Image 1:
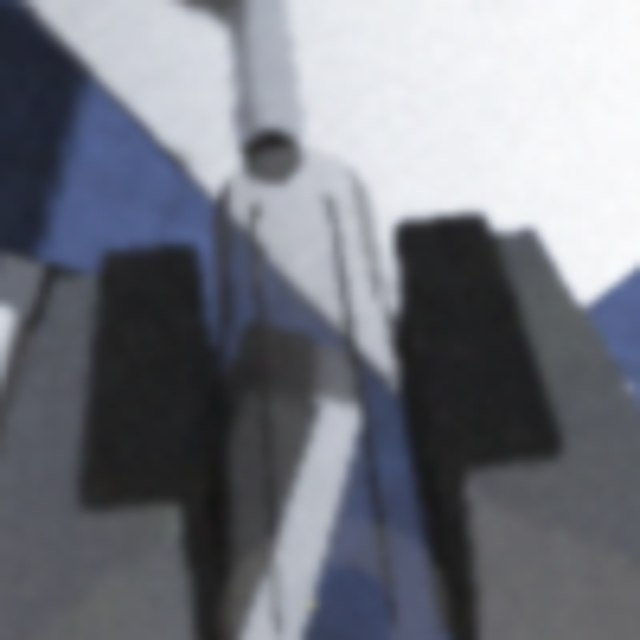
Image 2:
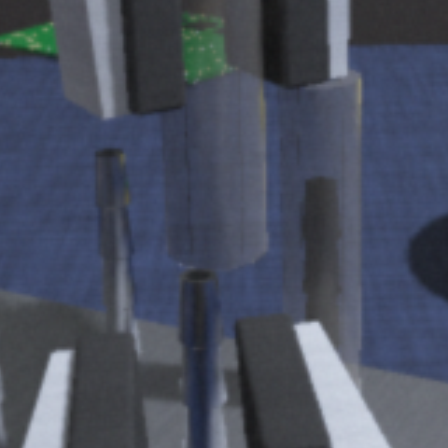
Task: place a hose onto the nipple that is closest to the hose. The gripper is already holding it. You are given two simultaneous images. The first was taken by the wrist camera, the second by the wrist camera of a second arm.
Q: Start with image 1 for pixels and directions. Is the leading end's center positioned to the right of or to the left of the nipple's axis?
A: right
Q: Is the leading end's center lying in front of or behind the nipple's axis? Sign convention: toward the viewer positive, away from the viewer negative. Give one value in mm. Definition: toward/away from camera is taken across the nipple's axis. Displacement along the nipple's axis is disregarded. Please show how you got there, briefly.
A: Image 1: leading end at (293, 220), nipple at (272, 157)
Image 2: leading end at (217, 251), nipple at (198, 275)
Let g be the gap along the axis, d the offset away from image 1's camera, and s the offset to the right in image 1
s ≈ 0.9 mm
In image 1 it looks 3.8 mm out along the axis: 0.36 g + 0.93 d - 0.01 s = 3.8
In image 2 it looks 2.3 mm out along the axis: 0.92 g - 0.36 d + 0.17 s = 2.3
Solving: g = 3.4 mm, d = 2.8 mm
=> -2.8
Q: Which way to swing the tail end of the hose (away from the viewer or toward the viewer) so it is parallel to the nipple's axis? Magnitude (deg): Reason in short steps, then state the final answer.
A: If it were straight, the hose would be seen about 23° from end-on
It's seen about 24° from end-on
Its tail end leans 24 - 23 = 1° away from the viewer, so its leading end points toward the viewer
=> toward, 1°
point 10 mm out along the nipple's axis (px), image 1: (278, 221)
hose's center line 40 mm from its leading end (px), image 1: (331, 583)
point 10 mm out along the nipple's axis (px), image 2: (194, 183)
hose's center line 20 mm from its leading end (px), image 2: (210, 56)
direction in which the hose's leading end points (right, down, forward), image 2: [0.07, 0.92, 0.38]
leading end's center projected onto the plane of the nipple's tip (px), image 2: (218, 283)
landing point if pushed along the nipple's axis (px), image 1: (291, 198)
